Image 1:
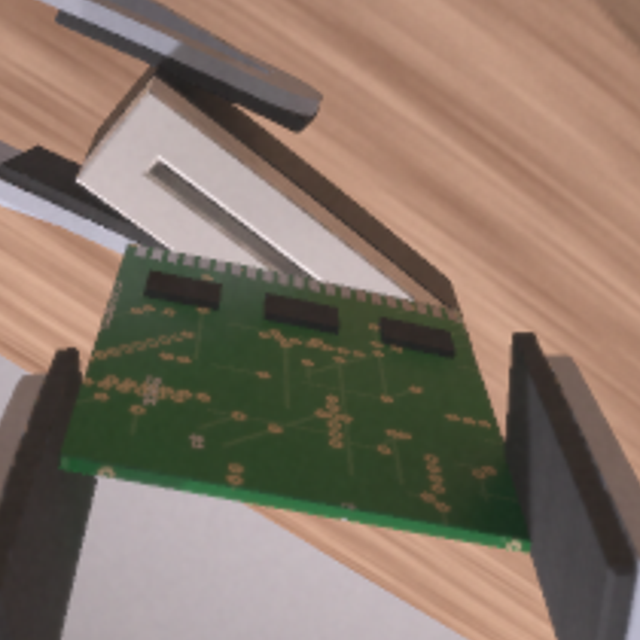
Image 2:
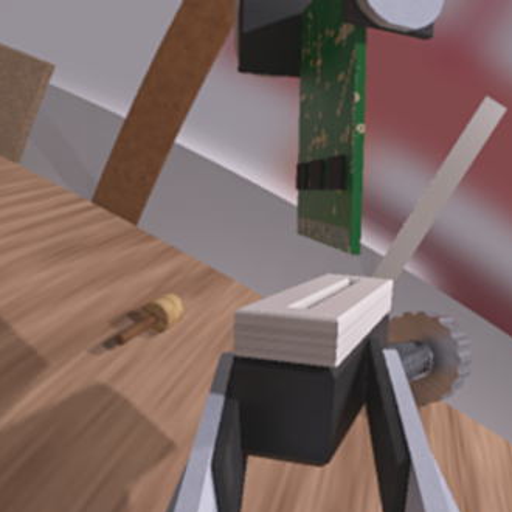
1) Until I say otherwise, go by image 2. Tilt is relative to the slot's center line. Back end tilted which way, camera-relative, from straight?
Toward the camera.

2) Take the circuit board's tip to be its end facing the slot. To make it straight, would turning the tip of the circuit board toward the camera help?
Yes

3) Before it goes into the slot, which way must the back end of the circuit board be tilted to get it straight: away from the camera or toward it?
The back end must be tilted 2° away from the camera.

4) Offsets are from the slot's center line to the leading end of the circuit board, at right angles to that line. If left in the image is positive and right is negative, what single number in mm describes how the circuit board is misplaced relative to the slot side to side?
+2.2 mm

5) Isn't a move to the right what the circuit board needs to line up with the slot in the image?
Yes

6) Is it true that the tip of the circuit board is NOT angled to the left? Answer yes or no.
yes

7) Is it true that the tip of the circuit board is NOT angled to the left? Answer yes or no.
yes

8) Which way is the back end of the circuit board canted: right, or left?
It's canted left.
